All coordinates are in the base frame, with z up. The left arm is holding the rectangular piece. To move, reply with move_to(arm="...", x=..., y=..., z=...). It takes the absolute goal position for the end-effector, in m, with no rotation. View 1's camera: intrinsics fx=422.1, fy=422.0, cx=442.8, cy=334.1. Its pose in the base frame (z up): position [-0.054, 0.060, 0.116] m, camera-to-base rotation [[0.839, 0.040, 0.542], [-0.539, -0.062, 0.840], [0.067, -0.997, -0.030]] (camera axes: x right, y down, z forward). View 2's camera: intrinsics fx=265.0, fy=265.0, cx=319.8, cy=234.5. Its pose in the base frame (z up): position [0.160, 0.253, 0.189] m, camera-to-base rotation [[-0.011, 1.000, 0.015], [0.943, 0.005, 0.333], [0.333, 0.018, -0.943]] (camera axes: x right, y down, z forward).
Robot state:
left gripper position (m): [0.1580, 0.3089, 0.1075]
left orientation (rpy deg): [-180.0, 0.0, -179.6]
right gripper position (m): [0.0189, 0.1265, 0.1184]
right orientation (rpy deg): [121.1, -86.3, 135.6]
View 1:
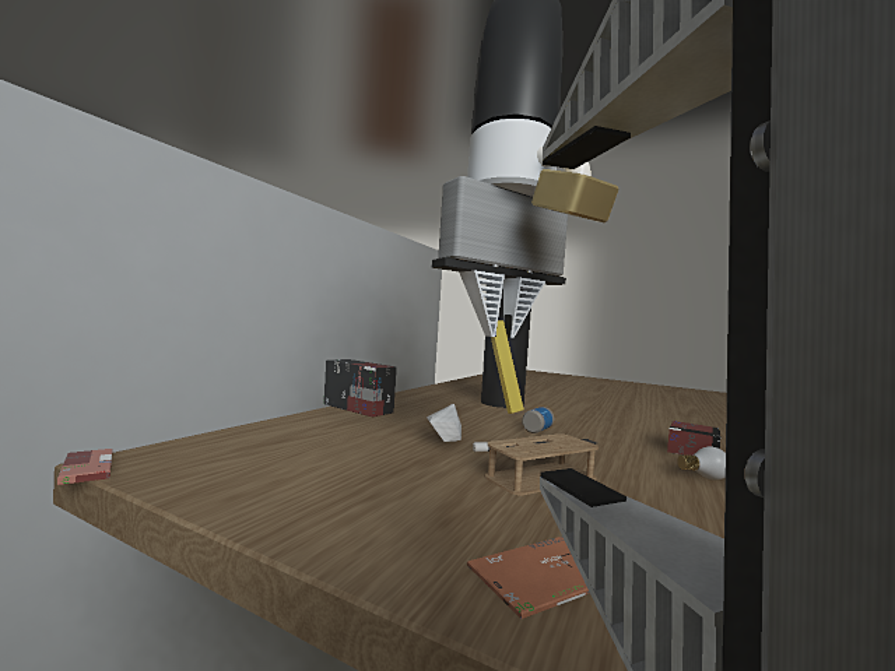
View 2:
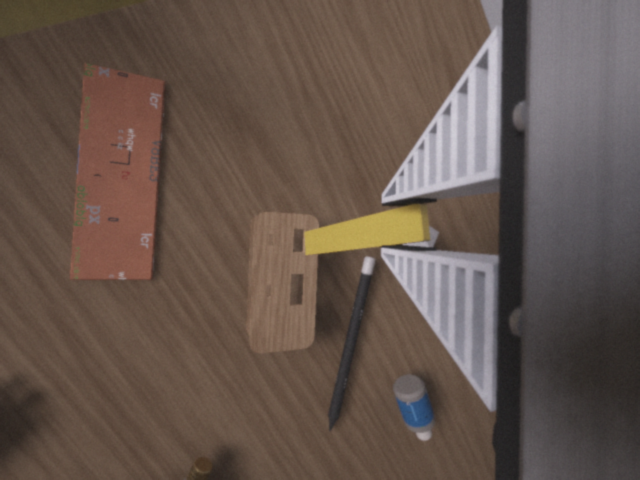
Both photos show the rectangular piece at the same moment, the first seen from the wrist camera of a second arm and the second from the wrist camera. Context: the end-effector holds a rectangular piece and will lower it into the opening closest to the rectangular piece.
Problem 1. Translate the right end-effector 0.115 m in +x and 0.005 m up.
move_to(arm="right", x=0.1339, y=0.1265, z=0.1234)
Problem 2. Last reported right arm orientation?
[121.1, -86.3, 135.6]
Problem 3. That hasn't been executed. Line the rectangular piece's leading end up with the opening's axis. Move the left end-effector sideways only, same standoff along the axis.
move_to(arm="left", x=0.1575, y=0.3107, z=0.1075)
